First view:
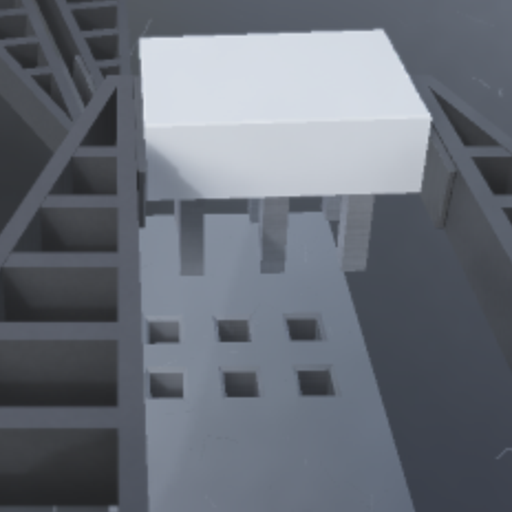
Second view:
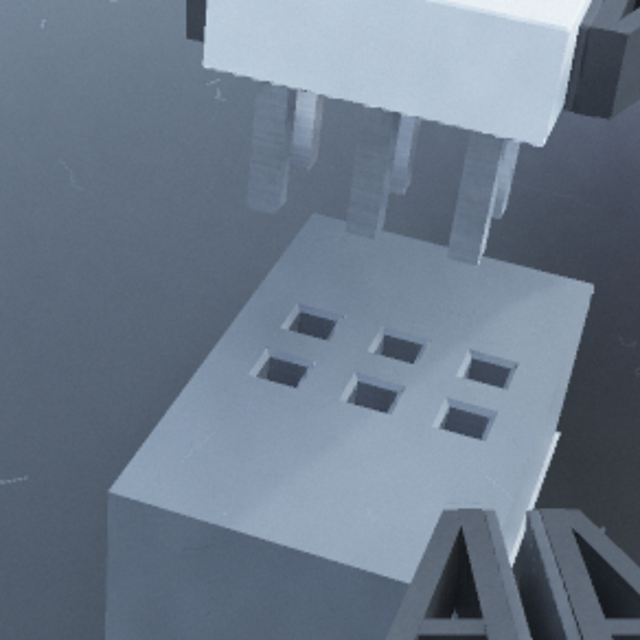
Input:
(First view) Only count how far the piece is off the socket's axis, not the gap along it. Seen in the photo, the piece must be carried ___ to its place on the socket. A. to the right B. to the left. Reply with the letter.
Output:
B
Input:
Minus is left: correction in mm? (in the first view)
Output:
-4 mm
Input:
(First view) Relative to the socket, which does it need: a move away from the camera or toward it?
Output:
toward
